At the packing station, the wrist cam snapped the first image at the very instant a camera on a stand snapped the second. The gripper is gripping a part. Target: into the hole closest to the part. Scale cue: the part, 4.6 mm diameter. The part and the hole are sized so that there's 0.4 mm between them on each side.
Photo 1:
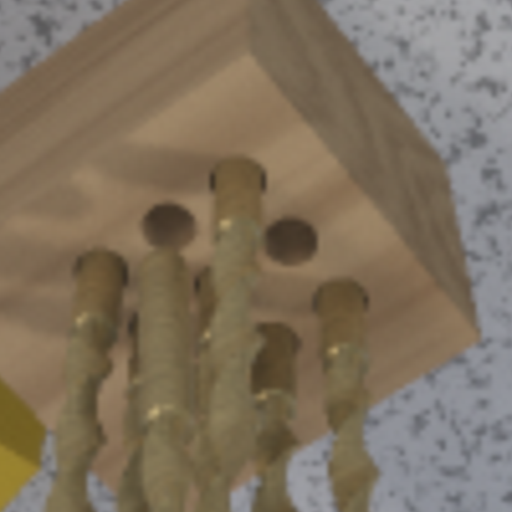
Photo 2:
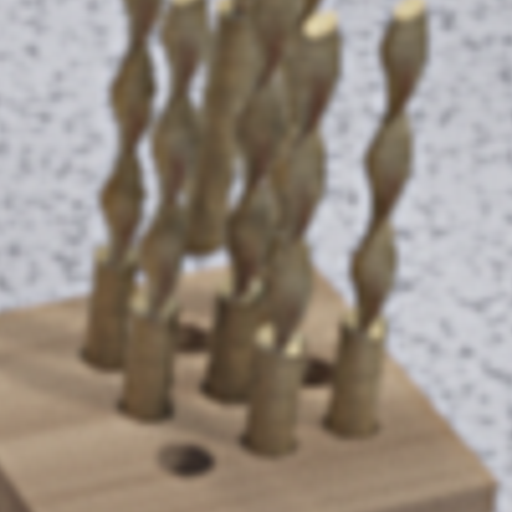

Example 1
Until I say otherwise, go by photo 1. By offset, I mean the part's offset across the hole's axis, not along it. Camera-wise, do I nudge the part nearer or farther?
farther
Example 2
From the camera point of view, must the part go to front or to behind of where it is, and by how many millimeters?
To behind, 1.1 mm
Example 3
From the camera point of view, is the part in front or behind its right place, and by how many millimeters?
In front, 1.1 mm
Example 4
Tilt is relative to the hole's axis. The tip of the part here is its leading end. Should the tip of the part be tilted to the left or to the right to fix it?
The tip should be tilted to the right.
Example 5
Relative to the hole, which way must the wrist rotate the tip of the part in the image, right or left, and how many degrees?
Right, 3 degrees
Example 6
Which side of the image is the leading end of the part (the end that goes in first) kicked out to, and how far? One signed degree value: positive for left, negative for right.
3°
